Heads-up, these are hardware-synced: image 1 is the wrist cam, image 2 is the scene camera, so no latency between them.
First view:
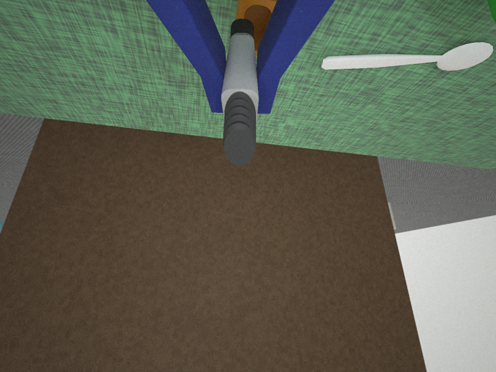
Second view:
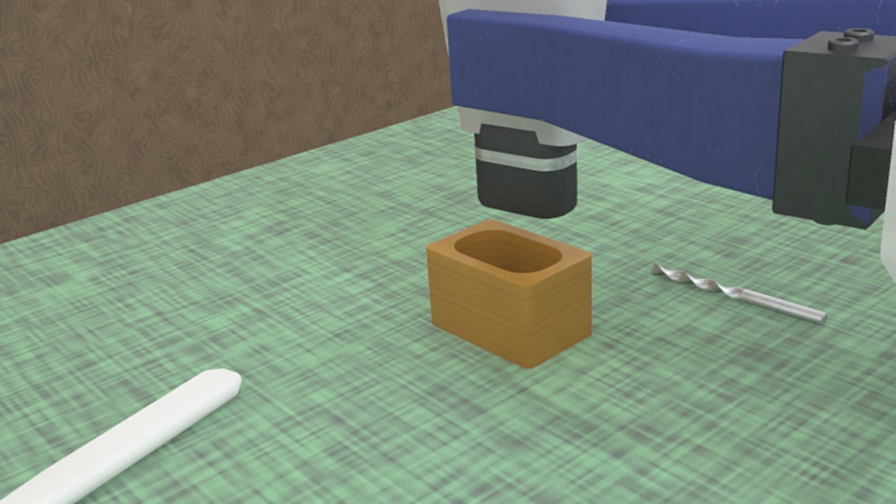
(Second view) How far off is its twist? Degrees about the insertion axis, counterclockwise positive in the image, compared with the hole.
+9.2
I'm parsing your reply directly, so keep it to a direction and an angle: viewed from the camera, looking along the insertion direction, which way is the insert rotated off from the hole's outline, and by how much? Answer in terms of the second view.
counterclockwise 9.2°
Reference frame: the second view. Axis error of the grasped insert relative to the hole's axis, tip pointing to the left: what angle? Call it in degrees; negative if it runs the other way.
-0.1
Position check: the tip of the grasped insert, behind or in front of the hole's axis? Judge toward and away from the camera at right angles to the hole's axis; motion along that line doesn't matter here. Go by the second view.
behind
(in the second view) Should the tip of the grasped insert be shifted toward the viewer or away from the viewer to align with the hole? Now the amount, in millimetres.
6.8 mm toward
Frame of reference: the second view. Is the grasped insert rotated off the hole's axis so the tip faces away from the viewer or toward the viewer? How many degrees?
1.1° toward
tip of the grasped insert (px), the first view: [242, 39]
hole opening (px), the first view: [255, 29]
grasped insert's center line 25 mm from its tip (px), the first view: [241, 67]
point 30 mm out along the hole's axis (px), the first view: [256, 62]
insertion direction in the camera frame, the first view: [0.00, -0.94, 0.35]
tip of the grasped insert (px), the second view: [527, 204]
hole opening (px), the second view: [507, 250]
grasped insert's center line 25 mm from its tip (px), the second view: [523, 113]
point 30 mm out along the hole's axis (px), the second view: [502, 141]
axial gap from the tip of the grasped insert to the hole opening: 10.1 mm
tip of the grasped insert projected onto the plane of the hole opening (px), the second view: [528, 239]
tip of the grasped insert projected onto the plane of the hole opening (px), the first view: [242, 28]
